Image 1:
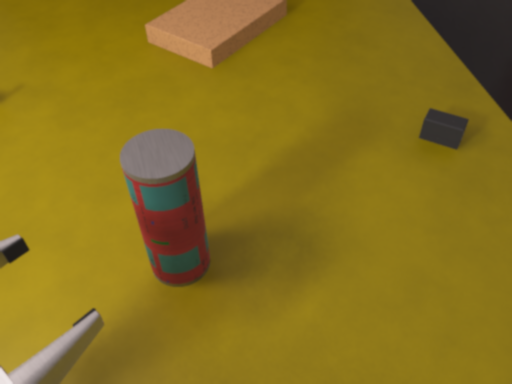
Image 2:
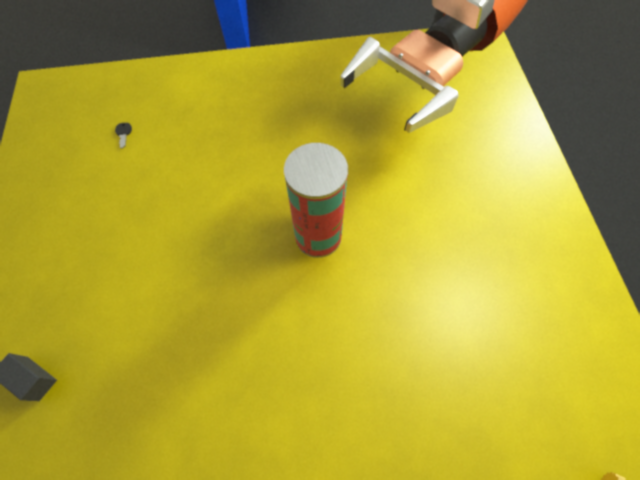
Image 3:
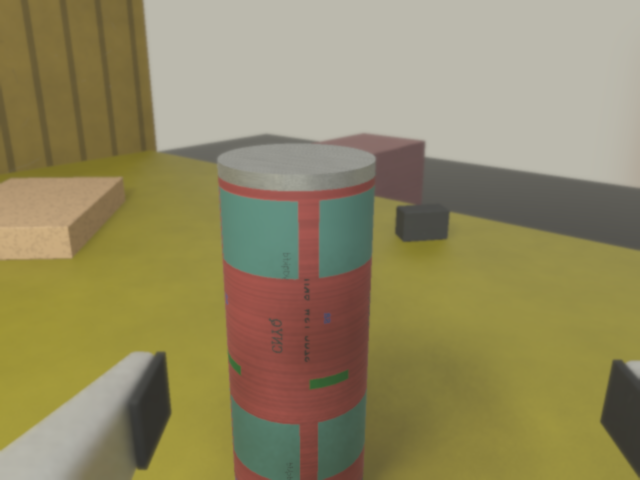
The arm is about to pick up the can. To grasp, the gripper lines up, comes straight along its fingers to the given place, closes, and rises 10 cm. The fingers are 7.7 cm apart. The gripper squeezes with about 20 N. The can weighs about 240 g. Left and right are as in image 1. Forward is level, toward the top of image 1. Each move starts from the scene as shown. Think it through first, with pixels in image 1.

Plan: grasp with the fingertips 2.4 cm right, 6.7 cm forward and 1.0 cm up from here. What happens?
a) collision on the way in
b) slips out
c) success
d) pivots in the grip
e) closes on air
Open fingertips: (83, 162) and (151, 214)
Their height above the table: 12.3 cm
Way in: clear.
Between the pads: nothing. They close 1.0 cm short of it.
Answer: e

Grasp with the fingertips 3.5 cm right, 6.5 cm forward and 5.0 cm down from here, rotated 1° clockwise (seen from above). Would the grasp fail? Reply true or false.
Open fingertips: (115, 216) and (177, 269)
Their height above the table: 6.4 cm
Way in: clear.
Between the pads: nothing. They close 0.4 cm short of it.
Answer: true
